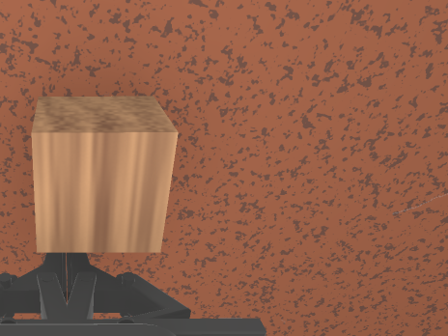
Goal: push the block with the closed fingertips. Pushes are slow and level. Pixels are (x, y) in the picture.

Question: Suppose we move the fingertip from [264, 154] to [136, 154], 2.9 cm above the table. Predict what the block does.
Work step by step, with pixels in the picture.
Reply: In the picture, it goes mostly left.
The center of mass is at [97, 171]. Projected to the push's height, it's at [99, 186].
The push's line passes above the center of mass.
Pushing left, above the center of mass, turns it counterclockwise.
Answer: It slides, and turns counterclockwise by about 20° (seen from above).
